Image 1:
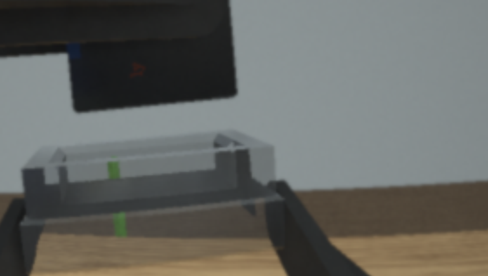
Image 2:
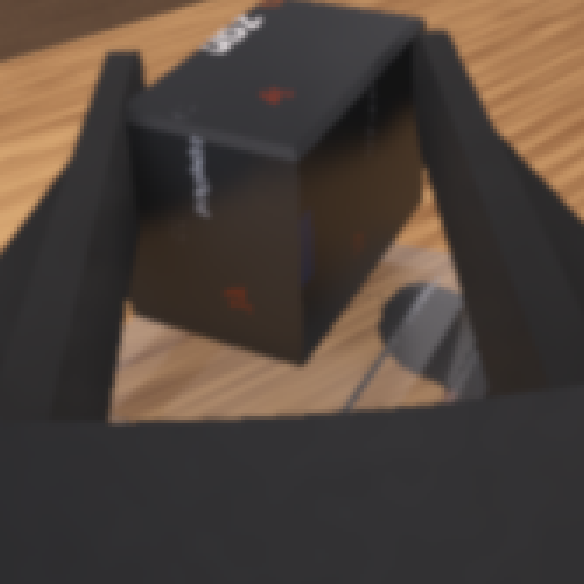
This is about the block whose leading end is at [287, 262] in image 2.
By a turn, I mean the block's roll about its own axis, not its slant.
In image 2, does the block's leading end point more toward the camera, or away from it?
away

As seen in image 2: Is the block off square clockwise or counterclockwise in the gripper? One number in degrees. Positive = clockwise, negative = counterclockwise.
+28

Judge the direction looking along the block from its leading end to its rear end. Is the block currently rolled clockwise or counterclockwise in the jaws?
counterclockwise
